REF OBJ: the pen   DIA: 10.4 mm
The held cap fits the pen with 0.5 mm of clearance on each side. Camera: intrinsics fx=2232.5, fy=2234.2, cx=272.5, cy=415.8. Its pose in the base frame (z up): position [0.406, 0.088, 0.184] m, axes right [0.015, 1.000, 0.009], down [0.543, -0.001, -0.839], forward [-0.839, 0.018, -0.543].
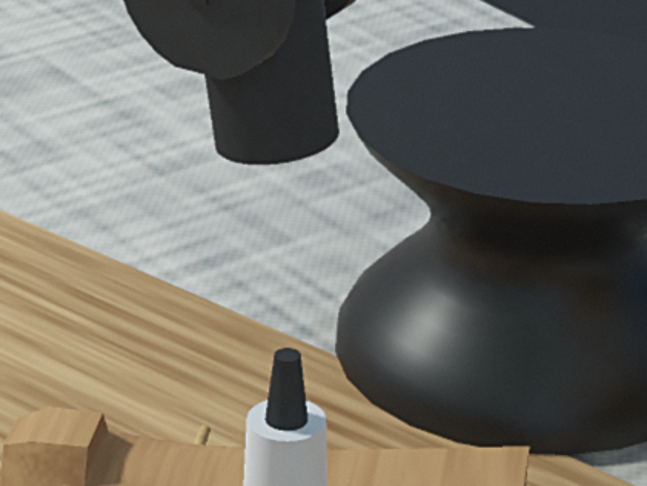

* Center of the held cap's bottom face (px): (277, 142)
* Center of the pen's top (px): (287, 354)
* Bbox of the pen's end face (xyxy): [274, 347, 300, 361]
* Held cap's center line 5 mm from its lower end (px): (271, 99)
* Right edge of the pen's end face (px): (300, 354)
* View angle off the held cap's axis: 69 degrees
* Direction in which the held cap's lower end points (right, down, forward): [0.13, 0.88, 0.47]
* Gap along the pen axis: 26.9 mm
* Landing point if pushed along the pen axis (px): (275, 351)

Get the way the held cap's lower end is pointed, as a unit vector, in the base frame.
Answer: [0.09, 0.13, -0.99]

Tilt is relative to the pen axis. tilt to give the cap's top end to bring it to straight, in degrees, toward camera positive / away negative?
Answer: +5°

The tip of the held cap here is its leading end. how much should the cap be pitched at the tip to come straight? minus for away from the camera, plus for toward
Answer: -5°

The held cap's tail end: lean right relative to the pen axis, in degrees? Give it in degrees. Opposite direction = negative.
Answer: -8

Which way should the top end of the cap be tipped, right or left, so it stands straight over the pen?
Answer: It should be tipped right.

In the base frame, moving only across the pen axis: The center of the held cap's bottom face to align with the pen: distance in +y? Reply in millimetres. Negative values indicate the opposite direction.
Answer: 1.4

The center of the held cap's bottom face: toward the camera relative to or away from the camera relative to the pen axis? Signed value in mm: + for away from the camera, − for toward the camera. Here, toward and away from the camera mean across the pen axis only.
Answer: 0.6

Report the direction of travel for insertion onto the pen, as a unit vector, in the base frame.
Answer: [0.00, 0.00, -1.00]

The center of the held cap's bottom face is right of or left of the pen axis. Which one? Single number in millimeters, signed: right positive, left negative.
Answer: -1.4

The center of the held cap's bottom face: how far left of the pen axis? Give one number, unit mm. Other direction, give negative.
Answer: 1.4
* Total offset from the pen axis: 1.6 mm
